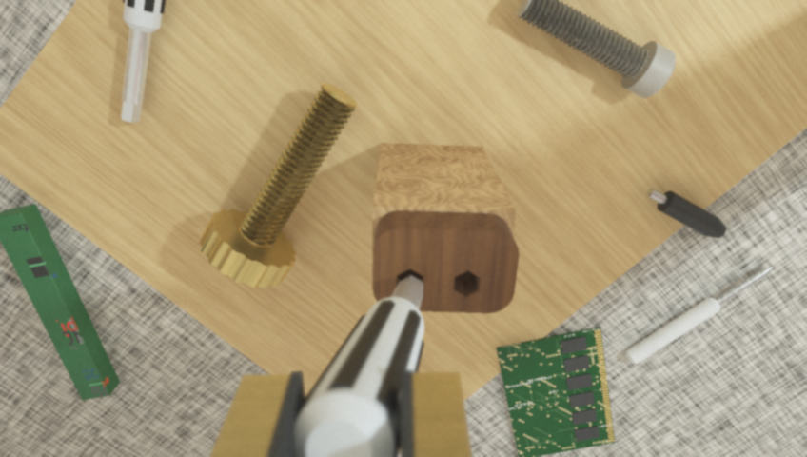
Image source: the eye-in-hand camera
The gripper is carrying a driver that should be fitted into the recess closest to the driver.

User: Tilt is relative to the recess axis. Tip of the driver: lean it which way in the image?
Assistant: Left
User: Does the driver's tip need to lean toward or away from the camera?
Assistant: It needs to lean toward the camera.
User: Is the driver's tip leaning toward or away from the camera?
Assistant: It's leaning away from the camera.
